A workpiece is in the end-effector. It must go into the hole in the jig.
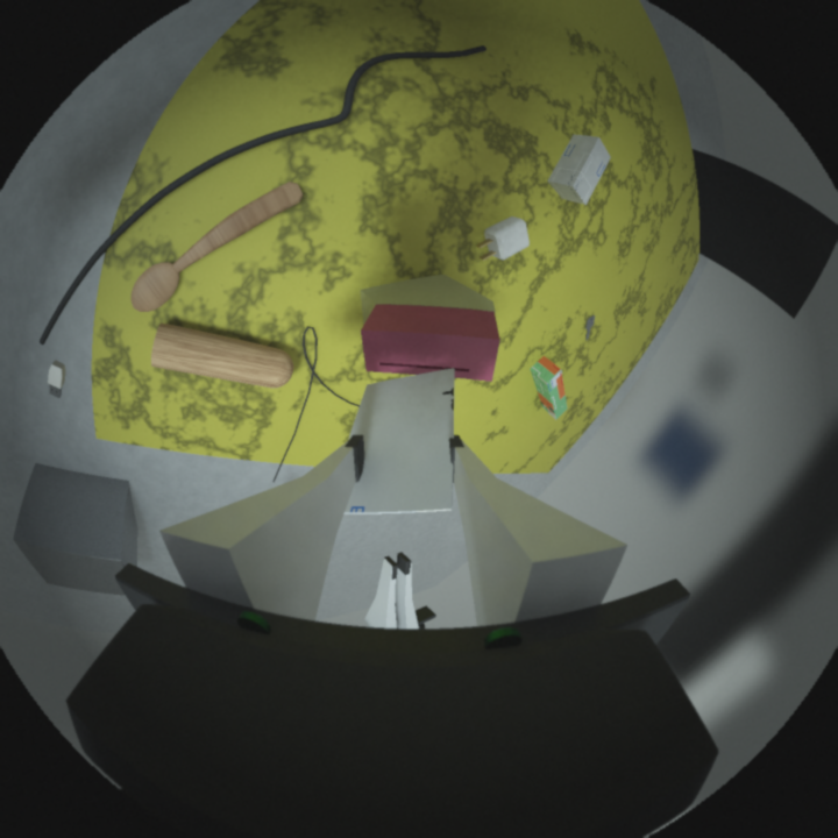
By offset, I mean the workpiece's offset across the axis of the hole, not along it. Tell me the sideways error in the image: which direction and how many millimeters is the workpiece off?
Left, 7.3 mm
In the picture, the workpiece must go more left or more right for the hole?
More right
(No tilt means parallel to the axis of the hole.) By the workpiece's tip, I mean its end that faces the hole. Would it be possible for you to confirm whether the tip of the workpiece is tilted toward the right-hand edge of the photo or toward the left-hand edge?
It is tilted toward the left-hand edge.
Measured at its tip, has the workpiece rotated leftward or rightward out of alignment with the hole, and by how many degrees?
Leftward, 2°
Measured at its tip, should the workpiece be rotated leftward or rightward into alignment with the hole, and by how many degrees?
Rightward, 2°
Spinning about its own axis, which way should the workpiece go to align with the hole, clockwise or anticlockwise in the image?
It should go clockwise.
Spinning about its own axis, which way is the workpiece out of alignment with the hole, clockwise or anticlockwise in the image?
It's out anticlockwise.
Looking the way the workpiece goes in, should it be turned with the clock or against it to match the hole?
With it
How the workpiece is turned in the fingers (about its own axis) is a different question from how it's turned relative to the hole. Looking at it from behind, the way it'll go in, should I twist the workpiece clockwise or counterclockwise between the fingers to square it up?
clockwise
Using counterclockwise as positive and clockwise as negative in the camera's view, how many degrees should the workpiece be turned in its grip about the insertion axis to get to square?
-17°
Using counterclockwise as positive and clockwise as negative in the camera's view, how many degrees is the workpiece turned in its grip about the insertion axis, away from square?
+17°
